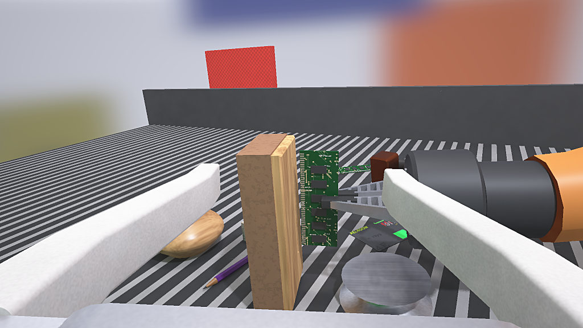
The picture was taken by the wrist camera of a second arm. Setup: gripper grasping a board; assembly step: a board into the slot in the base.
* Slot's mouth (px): [295, 207]

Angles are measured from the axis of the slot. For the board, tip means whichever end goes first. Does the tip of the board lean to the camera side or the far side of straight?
It leans to the camera side, by 2°.
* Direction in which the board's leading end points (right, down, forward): [-0.99, -0.02, 0.16]

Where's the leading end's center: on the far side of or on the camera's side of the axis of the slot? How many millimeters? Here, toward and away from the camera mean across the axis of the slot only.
Can't tell exactly from this view: probably between 14.0 mm to the camera's side and 8.0 mm to the far side. I'd look again from closer, or from another side.
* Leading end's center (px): [300, 199]
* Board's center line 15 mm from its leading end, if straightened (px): [316, 199]
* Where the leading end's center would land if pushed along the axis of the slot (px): [294, 199]
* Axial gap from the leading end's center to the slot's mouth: 5.5 mm
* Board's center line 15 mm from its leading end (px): [316, 200]

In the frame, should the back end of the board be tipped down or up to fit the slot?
up

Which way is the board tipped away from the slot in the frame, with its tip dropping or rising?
rising

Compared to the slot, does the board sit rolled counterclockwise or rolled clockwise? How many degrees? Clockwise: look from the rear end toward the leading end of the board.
Counterclockwise, 1 degree
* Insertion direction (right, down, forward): [-0.98, 0.01, 0.19]
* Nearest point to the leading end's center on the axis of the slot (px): [301, 207]
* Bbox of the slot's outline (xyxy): [291, 158, 298, 252]
